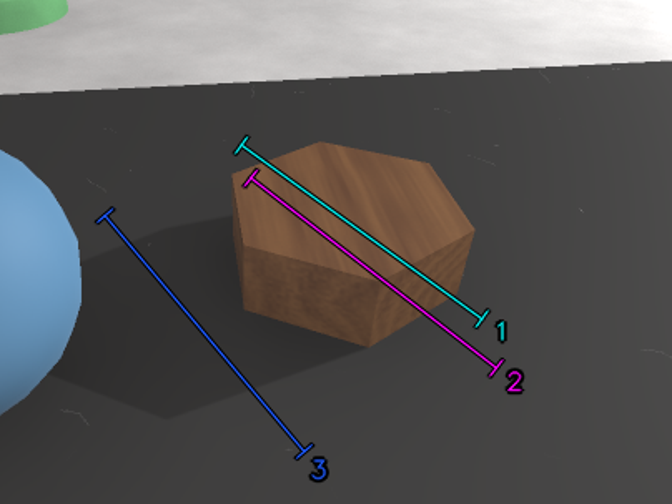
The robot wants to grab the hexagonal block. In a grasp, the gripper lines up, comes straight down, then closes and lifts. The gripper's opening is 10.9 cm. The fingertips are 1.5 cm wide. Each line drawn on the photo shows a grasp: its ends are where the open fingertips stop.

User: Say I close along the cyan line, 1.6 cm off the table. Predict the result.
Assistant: It's held firmly, and lifts cleanly.
